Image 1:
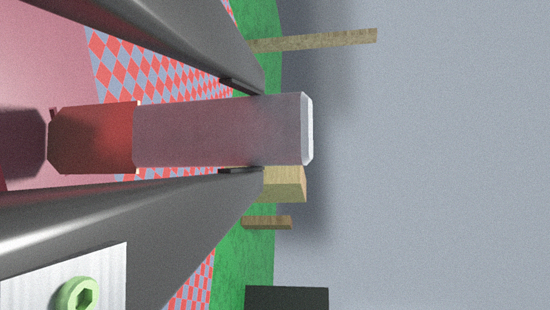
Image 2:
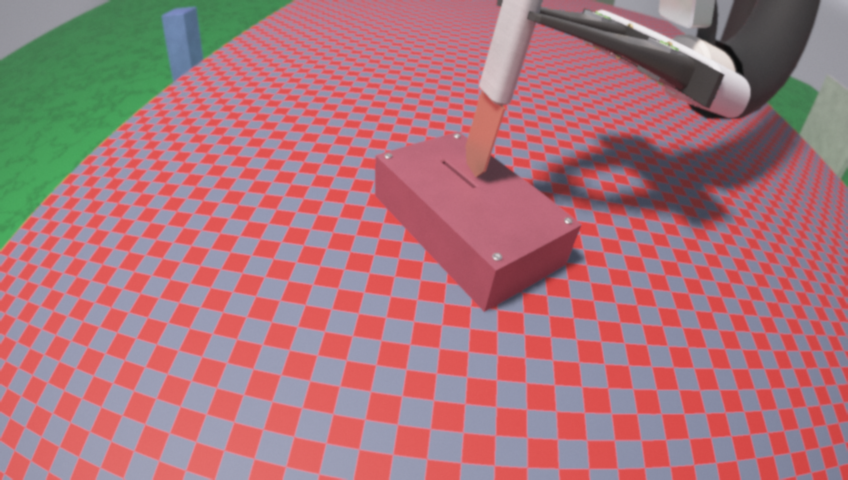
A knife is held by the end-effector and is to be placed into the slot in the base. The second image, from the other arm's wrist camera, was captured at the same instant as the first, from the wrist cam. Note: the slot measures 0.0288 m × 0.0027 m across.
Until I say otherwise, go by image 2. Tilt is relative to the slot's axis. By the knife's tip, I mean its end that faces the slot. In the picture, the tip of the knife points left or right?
left

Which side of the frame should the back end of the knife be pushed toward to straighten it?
Left

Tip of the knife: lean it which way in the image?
Right

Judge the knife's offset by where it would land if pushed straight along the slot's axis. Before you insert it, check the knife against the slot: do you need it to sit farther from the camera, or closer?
Closer

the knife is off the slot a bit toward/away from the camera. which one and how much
away, 3.7 mm

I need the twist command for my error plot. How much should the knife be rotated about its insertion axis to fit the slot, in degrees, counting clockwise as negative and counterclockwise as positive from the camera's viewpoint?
19°

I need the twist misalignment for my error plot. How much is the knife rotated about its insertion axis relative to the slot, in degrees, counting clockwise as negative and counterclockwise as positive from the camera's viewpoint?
-19°

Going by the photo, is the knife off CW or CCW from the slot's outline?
It's off 19° CW.

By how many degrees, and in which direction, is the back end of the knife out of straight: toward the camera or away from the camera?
4°, away from the camera

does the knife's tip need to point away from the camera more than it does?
yes

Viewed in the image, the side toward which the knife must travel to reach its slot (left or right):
Left

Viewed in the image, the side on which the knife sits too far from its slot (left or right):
Right

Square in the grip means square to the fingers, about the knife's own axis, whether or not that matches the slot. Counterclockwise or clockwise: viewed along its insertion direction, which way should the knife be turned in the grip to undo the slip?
It should be turned counterclockwise in the grip.
